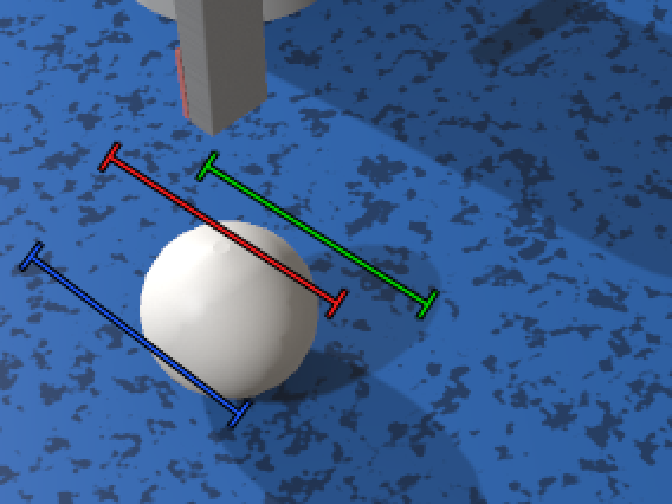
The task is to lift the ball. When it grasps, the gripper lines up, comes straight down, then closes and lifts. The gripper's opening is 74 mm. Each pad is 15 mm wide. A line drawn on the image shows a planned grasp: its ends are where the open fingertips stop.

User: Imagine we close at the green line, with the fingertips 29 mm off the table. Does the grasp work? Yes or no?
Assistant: No
